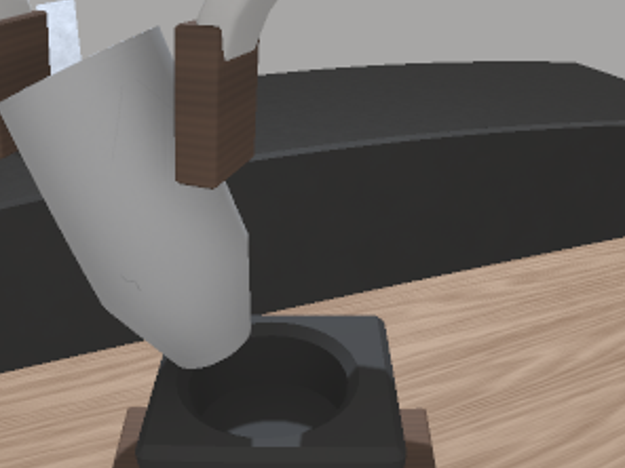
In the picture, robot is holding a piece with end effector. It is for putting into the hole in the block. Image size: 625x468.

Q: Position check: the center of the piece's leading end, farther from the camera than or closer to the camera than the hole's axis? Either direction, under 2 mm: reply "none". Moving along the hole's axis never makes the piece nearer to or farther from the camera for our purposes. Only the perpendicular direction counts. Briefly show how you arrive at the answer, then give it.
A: Tip at [211, 341], hole at [267, 373]
Gap along the axis ≈ 3.6 mm
Pushed straight in, it lands at [213, 356]
Its miss has a component of 21.7 px farther from the camera
Scale that way ≈ 3.27 px/mm
Offset = 21.7 / 3.27 = 6.6 mm
=> Farther

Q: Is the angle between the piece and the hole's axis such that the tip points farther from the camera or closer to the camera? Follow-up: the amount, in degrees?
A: Closer, 5 deg

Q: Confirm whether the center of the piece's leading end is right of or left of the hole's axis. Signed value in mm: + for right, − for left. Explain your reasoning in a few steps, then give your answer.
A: Tip at [211, 341], hole at [267, 373]
Gap along the axis ≈ 3.6 mm
Pushed straight in, it lands at [213, 356]
Its miss has a component of 52.4 px left
Scale that way ≈ 5.31 px/mm
Offset = 52.4 / 5.31 = 9.9 mm
=> -9.9
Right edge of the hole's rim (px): [346, 366]
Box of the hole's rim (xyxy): [187, 328, 348, 429]
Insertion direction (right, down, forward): [0.00, 0.82, 0.57]
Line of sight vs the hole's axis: 51 deg
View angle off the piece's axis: 62 deg
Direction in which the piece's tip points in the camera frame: [0.33, 0.79, 0.51]
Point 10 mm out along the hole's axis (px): [265, 329]
